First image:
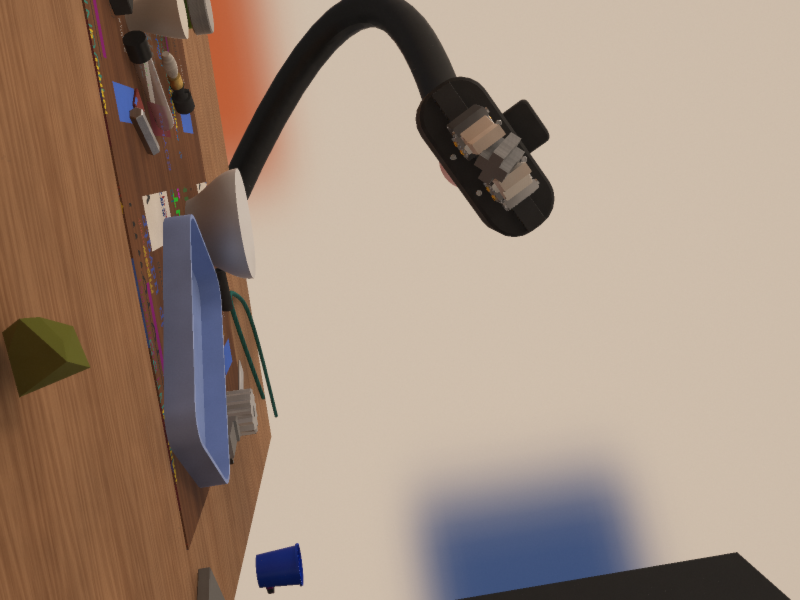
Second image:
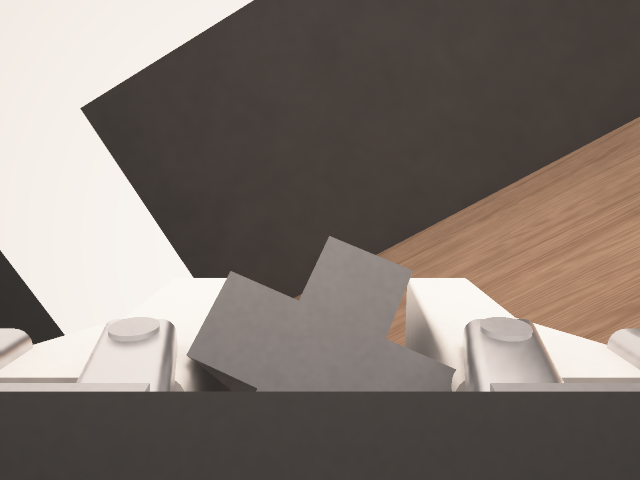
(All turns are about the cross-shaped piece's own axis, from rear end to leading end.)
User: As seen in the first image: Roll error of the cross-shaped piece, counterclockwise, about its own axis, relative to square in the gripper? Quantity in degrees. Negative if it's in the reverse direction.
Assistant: +24
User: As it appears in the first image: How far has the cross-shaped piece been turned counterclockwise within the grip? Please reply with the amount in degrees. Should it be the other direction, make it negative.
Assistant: +24
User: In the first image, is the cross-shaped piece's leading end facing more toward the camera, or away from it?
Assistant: Toward
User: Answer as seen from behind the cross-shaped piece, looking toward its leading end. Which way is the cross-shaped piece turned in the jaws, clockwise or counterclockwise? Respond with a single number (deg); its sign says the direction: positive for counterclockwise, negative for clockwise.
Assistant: -24
